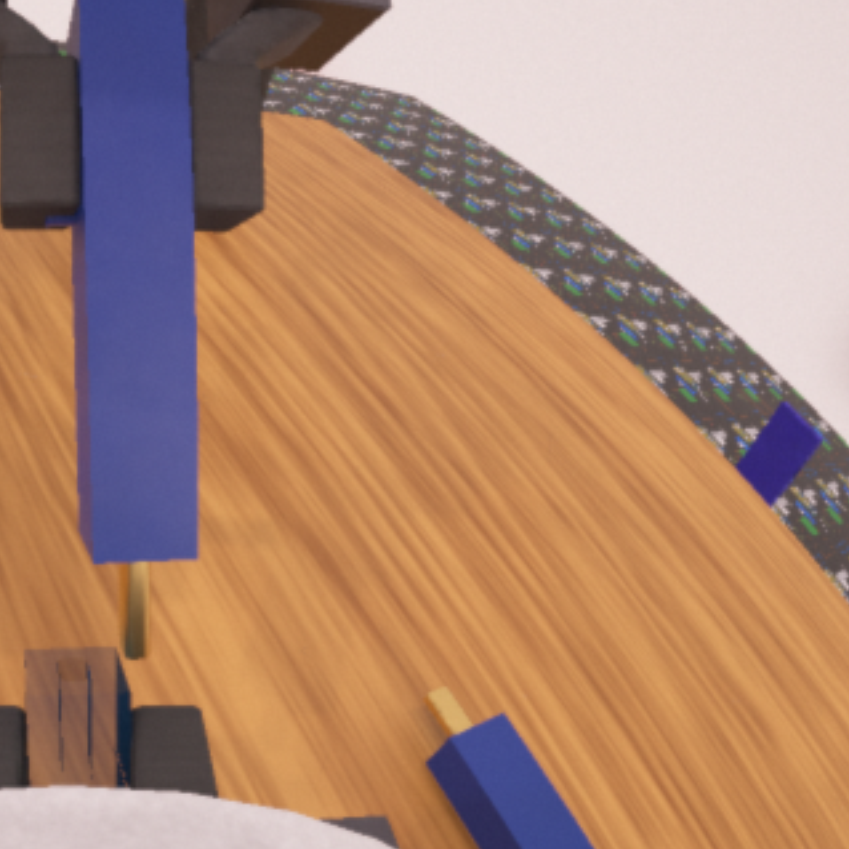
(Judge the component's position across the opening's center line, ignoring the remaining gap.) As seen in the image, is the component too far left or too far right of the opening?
Too far right
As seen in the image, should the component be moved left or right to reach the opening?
Left
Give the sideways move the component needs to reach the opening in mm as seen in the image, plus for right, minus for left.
-7.9 mm
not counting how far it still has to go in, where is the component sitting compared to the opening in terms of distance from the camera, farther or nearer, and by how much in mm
farther, 4.2 mm
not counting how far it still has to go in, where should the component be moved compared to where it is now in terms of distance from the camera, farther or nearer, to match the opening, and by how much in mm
nearer, 4.2 mm
